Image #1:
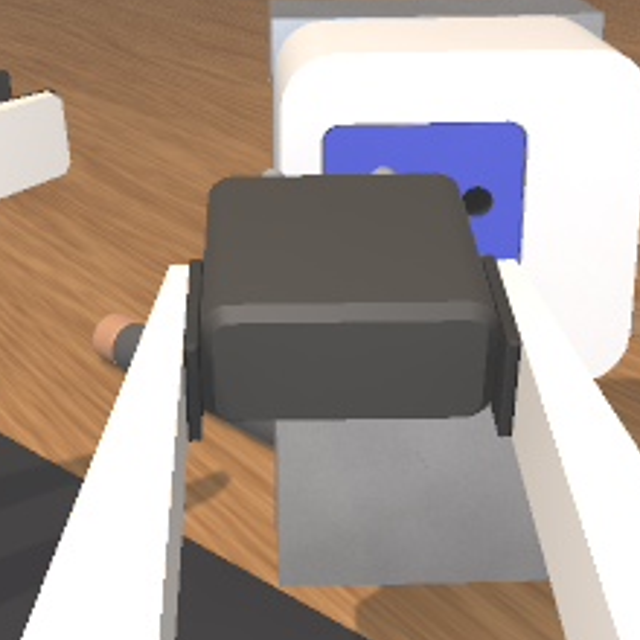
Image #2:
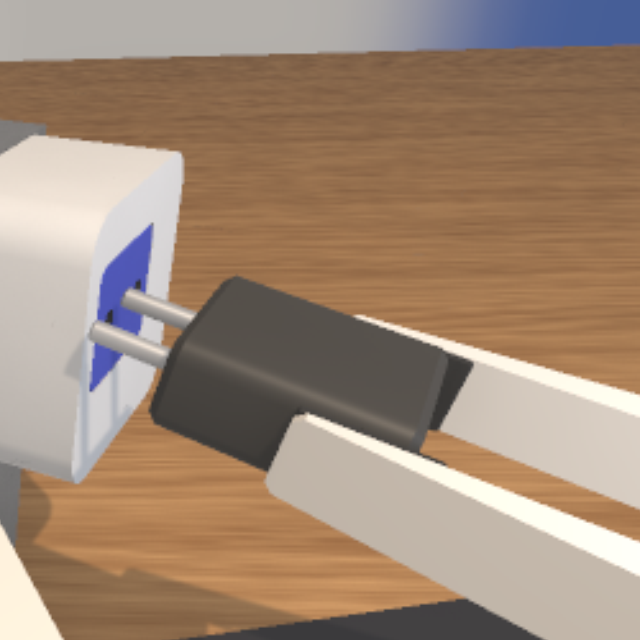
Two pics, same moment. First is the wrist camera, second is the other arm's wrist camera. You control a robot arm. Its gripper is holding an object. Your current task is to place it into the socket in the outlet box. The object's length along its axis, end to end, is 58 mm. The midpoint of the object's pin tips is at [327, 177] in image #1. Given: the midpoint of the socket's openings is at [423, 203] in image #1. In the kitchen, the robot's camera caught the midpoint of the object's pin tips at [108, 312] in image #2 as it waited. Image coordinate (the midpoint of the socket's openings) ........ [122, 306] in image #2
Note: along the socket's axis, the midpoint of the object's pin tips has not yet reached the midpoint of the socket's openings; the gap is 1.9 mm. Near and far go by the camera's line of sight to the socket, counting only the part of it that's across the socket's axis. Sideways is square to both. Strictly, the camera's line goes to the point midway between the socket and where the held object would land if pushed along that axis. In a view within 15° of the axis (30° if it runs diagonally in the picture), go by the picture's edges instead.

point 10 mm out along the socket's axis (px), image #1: [431, 220]
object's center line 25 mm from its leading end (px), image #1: [335, 249]
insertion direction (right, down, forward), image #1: [-0.02, -0.34, 0.94]
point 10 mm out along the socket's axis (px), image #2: [170, 315]
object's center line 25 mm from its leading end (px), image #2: [232, 360]
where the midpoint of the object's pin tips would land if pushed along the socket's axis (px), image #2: [99, 310]
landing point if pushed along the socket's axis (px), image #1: [327, 174]

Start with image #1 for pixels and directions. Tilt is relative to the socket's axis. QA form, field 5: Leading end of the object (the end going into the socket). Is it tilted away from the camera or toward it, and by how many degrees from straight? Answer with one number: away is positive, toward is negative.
-9.8°

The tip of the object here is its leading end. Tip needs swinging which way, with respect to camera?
Away from the camera.

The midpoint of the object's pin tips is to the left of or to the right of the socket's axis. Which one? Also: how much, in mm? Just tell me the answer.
left, 14.2 mm

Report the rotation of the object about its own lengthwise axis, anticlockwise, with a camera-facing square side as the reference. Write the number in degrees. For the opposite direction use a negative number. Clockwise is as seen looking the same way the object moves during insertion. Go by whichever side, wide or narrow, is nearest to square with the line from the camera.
-6.4

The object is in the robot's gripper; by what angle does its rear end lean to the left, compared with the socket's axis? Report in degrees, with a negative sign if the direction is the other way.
4.3

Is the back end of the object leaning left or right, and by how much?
Left, 4.3°

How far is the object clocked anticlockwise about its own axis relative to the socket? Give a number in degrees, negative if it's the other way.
0.0

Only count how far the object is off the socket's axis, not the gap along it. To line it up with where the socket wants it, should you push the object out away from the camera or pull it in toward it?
Push out

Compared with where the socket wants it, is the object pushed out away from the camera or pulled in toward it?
Pulled in

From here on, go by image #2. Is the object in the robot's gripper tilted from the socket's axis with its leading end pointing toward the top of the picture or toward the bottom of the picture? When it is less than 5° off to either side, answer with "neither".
up

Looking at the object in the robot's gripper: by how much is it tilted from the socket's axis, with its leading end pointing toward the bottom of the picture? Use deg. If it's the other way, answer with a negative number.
-10.1
